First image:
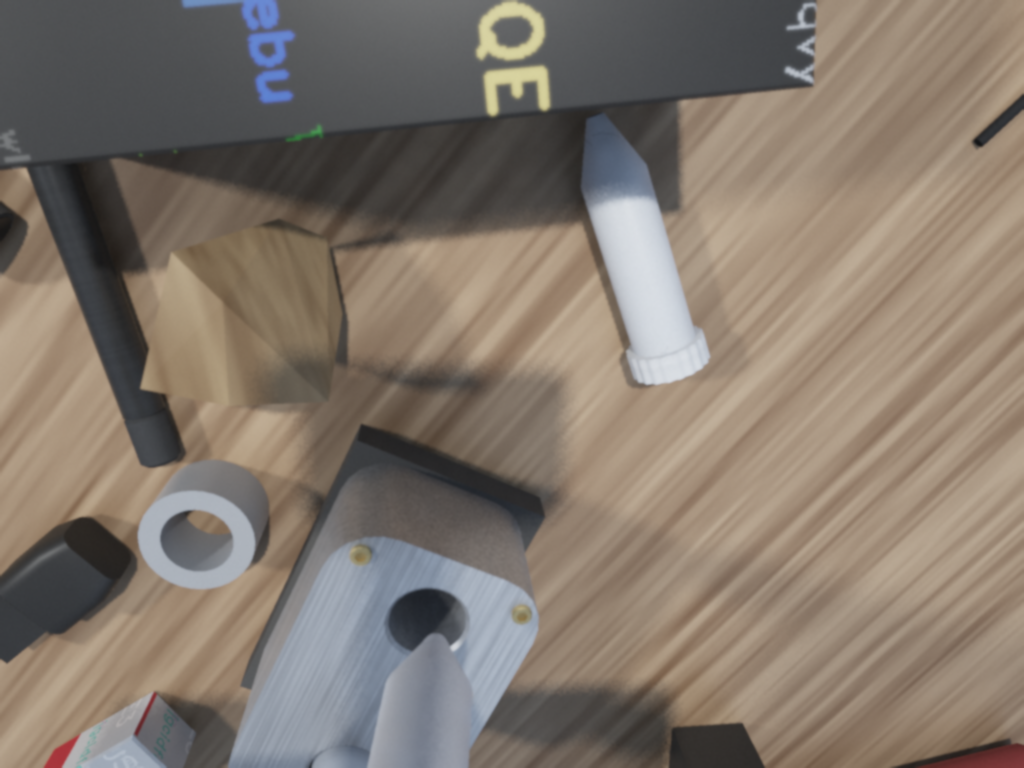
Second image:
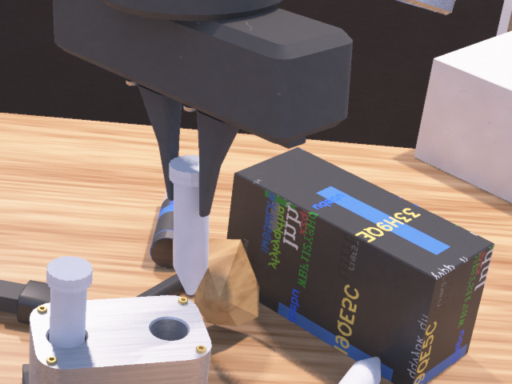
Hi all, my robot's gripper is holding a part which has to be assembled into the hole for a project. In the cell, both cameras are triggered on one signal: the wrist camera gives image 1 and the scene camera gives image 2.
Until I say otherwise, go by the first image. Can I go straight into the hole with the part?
Not yet. Swing the part's tail end 6 degrees to the right, pivoting on its leading end. Move the part 1.6 mm to the left and 8.0 mm further from the camera. Then push it straight in.
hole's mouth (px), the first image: (427, 624)
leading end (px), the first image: (436, 641)
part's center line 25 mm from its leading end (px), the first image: (419, 757)
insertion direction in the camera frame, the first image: [-0.10, -0.33, 0.94]
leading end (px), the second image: (190, 292)
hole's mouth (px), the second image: (169, 328)
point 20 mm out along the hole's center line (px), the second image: (173, 287)
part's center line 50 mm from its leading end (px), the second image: (191, 180)
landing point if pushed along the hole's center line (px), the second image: (187, 324)
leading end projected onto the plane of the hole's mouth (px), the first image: (435, 589)
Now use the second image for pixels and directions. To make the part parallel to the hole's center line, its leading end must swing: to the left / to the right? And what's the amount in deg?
left, 4 degrees
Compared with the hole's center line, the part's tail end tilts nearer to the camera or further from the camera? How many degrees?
further, 4 degrees
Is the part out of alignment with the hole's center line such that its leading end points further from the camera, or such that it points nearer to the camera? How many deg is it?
nearer, 4 degrees
